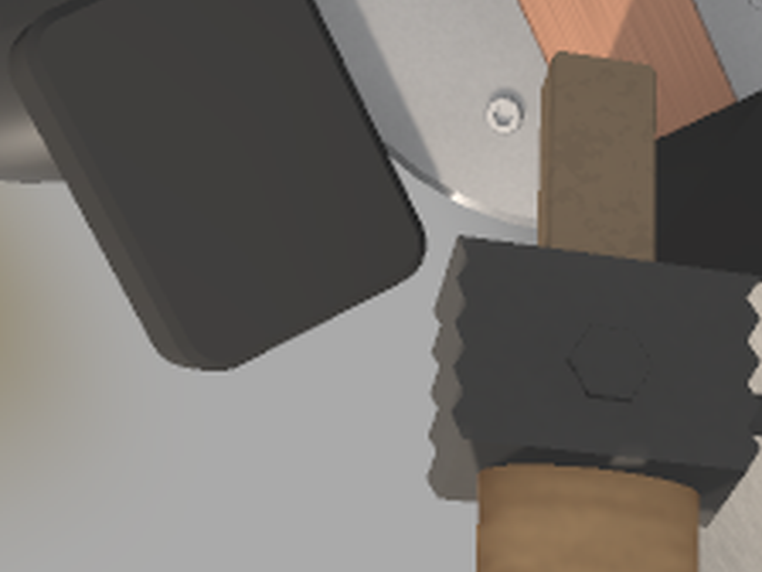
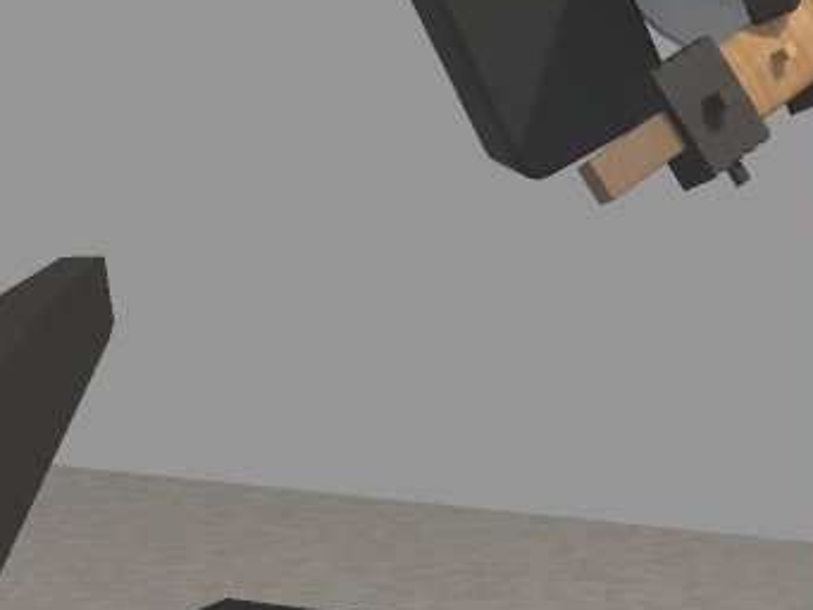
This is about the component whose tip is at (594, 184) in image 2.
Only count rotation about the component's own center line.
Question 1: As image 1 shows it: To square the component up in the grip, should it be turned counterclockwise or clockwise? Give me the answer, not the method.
counterclockwise
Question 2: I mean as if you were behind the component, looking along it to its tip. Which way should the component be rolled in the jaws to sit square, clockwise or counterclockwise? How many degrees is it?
15.0 deg counterclockwise
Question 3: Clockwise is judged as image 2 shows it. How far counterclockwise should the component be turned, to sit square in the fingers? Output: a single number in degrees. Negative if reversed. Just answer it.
-15.0
